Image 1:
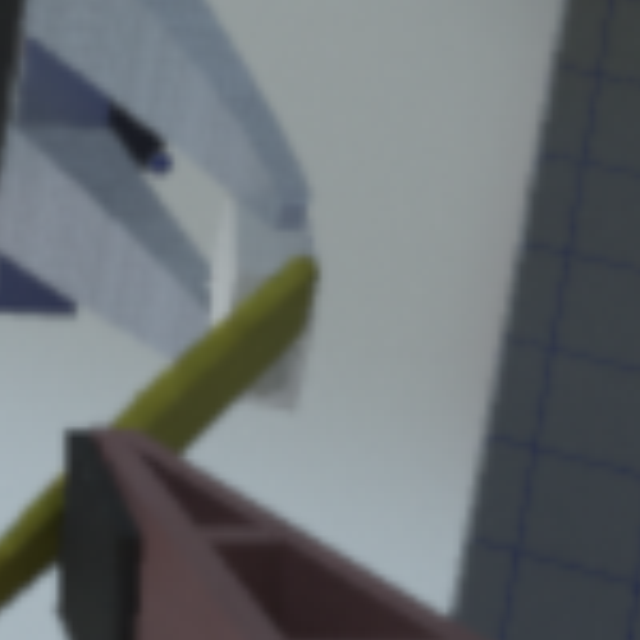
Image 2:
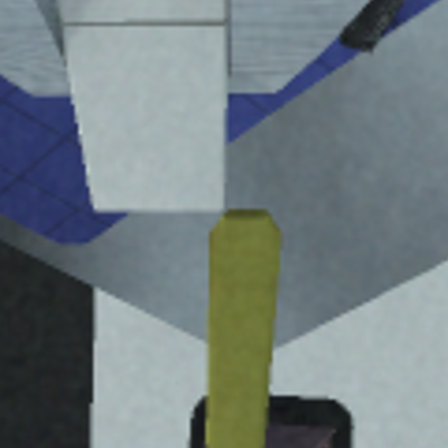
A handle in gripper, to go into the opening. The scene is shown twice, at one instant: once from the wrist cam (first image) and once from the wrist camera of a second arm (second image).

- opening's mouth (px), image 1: (266, 342)
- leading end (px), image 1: (306, 288)
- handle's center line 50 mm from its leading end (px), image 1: (157, 427)
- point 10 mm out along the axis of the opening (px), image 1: (270, 372)
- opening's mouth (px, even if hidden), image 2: (159, 178)
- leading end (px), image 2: (246, 213)
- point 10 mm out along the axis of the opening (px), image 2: (162, 217)
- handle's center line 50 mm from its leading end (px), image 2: (236, 429)
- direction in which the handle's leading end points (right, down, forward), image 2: [0.02, -0.74, -0.67]
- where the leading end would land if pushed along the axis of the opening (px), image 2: (249, 167)
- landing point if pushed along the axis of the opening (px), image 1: (301, 254)

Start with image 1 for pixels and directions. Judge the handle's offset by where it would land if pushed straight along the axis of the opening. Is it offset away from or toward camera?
Toward

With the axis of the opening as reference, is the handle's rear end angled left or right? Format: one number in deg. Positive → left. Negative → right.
20

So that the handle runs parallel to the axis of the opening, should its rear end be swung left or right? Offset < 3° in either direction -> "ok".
right

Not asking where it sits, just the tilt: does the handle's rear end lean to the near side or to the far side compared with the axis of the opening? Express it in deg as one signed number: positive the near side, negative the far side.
5

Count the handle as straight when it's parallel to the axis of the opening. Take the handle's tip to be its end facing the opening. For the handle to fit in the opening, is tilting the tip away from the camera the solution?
No

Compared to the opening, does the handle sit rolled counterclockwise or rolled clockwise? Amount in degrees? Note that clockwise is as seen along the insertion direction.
clockwise, 2°
